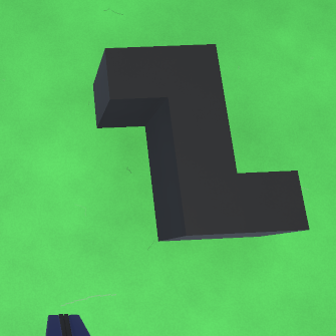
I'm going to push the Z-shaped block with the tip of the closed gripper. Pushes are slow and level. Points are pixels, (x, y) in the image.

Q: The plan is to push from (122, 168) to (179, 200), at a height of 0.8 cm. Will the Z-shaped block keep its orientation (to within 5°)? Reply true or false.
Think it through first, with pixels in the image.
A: In the image, it goes mostly right.
The center of mass is at (185, 147). Projected to the push's height, it's at (178, 152).
The push's line passes below the center of mass.
Pushing right, below the center of mass, turns it counterclockwise.
Answer: false
